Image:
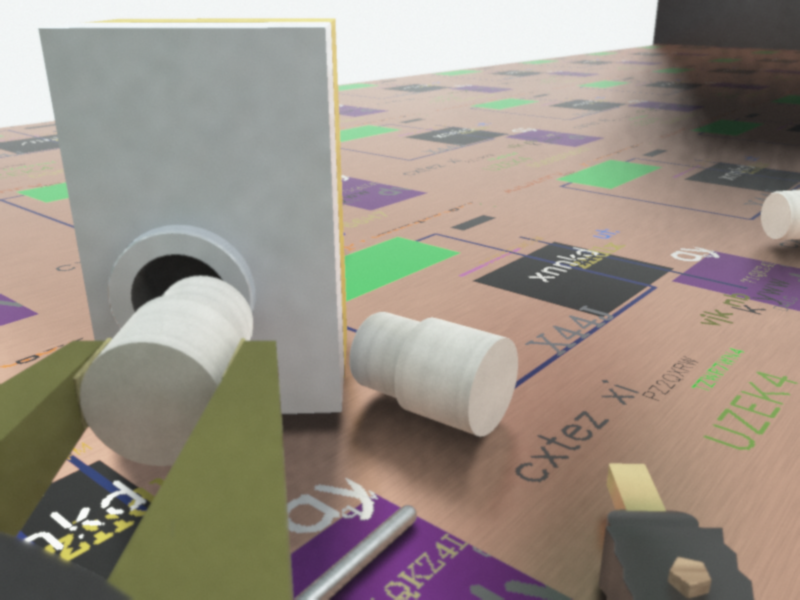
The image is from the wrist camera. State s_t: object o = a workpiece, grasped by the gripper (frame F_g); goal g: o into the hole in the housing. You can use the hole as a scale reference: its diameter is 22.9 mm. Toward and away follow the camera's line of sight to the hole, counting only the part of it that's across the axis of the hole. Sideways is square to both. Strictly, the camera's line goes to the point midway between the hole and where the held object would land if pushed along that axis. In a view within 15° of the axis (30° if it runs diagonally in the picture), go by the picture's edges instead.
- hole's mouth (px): [180, 299]
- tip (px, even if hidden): [206, 318]
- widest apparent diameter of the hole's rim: 97 px
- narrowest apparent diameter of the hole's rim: 84 px
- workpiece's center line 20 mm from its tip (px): [182, 357]
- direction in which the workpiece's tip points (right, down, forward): [0.00, -0.38, 0.92]
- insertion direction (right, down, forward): [-0.06, -0.38, 0.92]
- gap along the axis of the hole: 7.6 mm
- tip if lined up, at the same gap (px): [173, 312]
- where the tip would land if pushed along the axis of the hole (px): [213, 306]

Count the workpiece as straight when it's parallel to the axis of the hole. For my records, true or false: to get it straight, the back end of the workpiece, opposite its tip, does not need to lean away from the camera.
True

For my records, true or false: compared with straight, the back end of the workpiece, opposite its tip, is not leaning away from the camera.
False

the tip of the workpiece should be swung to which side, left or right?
left

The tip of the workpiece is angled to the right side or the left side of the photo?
It is angled to the right side.
